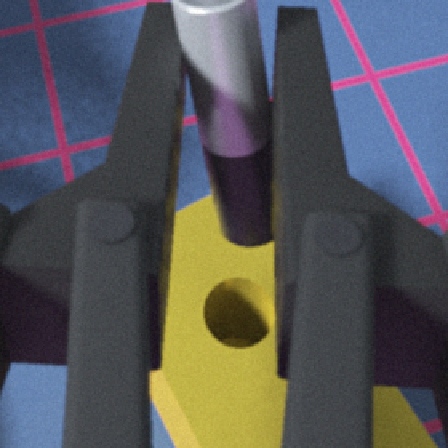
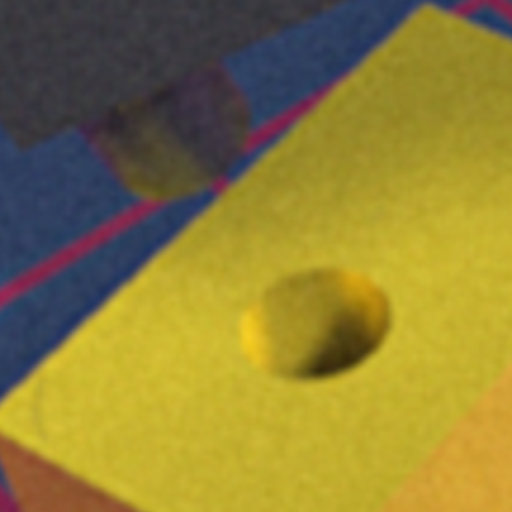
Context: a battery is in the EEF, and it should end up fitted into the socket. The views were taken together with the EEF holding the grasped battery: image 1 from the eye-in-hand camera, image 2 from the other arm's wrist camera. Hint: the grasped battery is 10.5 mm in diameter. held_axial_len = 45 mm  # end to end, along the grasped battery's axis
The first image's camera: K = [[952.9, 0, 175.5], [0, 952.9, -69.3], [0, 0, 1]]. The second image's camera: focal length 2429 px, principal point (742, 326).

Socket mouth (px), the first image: (238, 312)
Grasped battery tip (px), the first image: (252, 220)
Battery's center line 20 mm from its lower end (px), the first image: (235, 123)
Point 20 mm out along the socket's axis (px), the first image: (241, 257)
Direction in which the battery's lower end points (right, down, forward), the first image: [0.16, 0.83, 0.53]
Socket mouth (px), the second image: (316, 323)
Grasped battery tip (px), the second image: (181, 137)
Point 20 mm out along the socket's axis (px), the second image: (266, 130)
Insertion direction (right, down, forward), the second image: [0.04, 0.66, 0.75]
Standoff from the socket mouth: 20 mm
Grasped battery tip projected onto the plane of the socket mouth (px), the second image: (239, 335)
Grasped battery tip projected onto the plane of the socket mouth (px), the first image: (248, 278)

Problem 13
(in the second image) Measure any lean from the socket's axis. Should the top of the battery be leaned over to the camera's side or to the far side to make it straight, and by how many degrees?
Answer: To the far side, 10.1 degrees.

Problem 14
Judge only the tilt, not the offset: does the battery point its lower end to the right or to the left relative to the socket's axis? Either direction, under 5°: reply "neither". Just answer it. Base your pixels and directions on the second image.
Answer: Right

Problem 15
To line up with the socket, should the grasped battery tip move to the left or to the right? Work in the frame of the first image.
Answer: Left

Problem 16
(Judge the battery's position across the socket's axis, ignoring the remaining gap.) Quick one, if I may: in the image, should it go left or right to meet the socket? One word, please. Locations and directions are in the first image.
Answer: left
